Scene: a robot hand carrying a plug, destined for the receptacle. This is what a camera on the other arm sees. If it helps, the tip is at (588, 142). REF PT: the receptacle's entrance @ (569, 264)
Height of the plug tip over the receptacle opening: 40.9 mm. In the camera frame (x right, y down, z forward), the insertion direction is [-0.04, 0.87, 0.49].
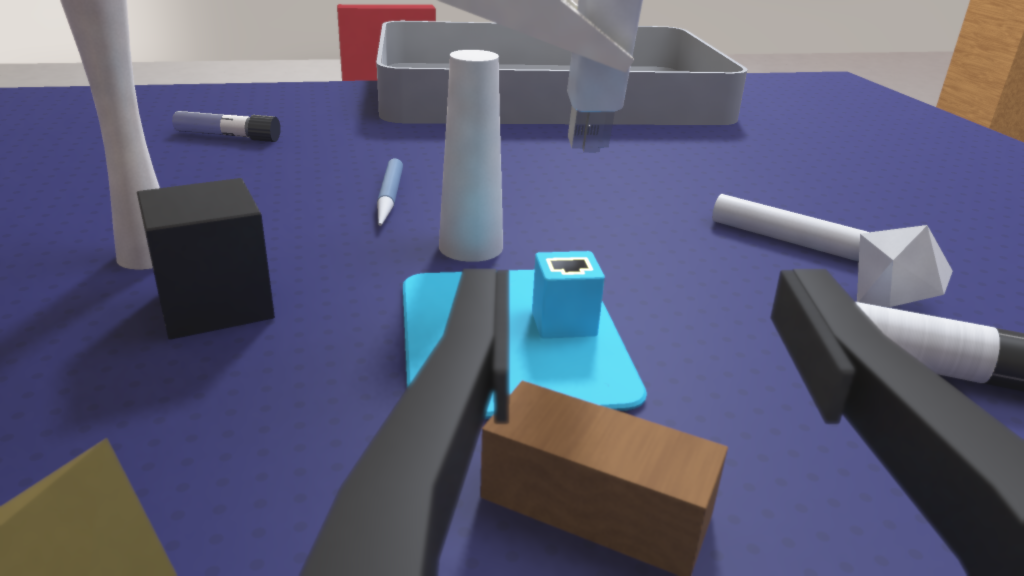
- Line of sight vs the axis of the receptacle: 63°
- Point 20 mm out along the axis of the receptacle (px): (574, 208)
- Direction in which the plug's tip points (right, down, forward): [-0.06, 0.70, 0.71]
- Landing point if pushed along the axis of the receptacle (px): (576, 259)

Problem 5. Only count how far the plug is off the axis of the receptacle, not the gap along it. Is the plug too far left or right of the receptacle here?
right

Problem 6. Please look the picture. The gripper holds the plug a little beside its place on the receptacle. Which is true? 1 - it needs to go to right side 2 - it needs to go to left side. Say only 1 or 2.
2

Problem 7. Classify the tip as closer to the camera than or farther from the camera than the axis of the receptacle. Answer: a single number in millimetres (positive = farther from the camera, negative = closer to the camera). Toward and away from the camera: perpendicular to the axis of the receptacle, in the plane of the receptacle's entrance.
4.0

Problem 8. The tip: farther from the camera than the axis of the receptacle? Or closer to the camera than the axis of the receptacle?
Farther

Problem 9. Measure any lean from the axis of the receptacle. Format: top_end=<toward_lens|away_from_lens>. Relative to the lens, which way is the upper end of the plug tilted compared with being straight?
top_end=toward_lens

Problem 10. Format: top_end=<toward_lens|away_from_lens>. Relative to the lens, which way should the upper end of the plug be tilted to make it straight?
top_end=away_from_lens

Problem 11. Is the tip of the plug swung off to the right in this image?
No.

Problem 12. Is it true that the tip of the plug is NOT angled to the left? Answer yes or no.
no
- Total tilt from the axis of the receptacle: 16°
